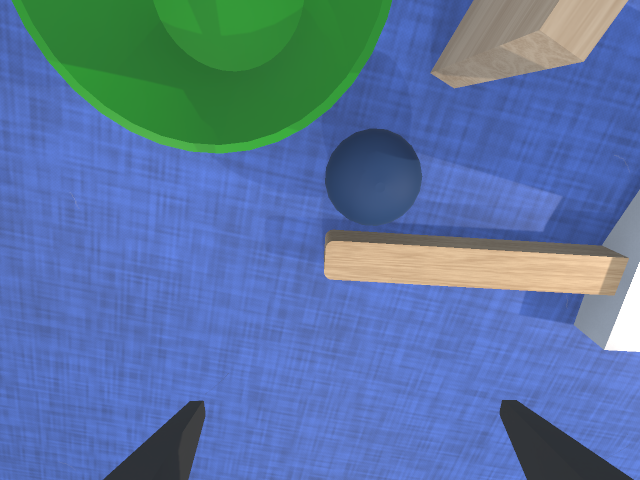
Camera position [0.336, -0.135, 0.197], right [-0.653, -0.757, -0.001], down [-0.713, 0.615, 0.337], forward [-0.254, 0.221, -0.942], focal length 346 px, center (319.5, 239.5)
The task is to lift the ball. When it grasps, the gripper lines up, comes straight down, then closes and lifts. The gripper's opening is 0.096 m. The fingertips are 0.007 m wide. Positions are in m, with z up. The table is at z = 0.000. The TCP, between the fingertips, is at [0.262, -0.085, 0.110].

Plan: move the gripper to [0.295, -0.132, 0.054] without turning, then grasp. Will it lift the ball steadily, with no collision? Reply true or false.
false

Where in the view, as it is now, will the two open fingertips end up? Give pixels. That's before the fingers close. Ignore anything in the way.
[266, 200] and [492, 199]
